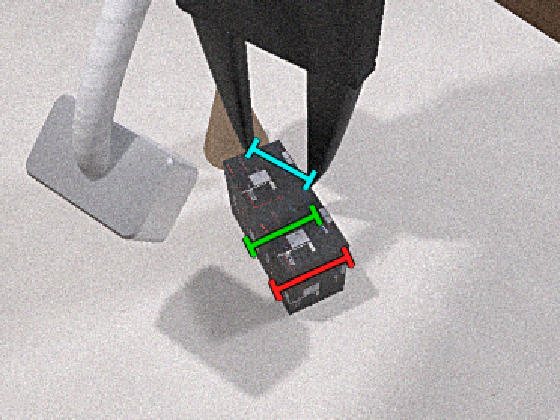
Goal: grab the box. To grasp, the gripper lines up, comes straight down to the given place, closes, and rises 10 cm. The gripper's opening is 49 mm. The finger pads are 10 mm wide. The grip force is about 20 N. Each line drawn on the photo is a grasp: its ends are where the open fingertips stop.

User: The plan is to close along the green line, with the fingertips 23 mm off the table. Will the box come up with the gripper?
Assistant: Yes
